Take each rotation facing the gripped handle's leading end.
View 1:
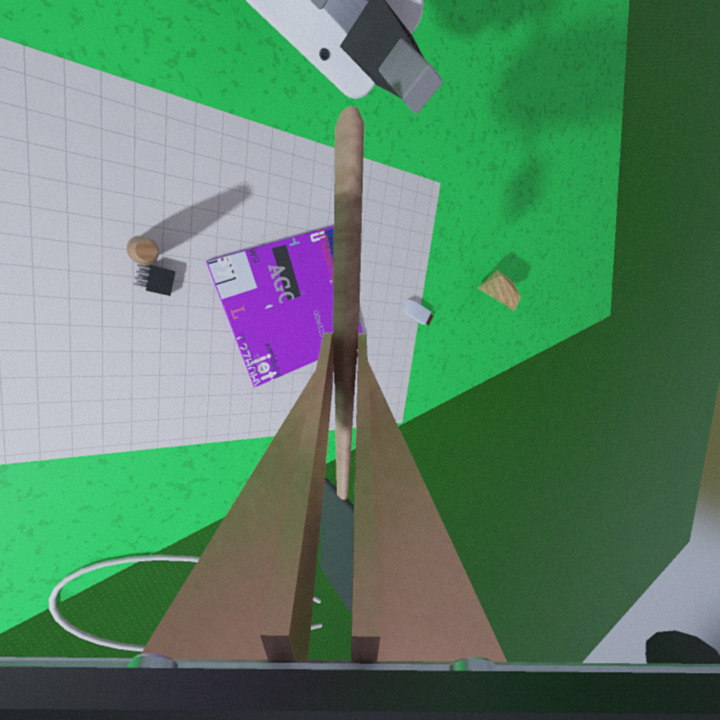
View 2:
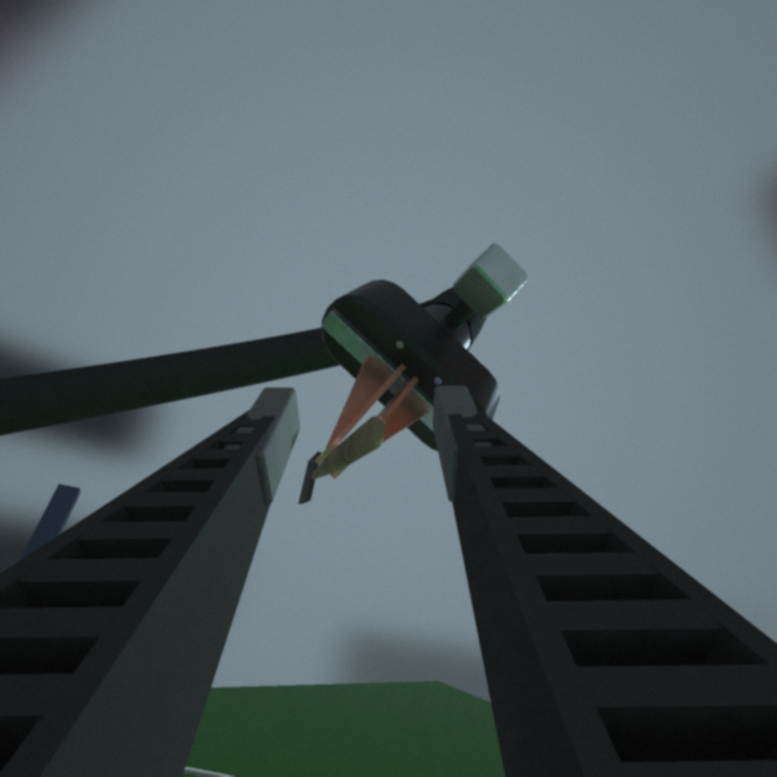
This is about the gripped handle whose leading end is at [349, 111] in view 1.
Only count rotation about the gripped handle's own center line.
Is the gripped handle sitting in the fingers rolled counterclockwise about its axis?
yes
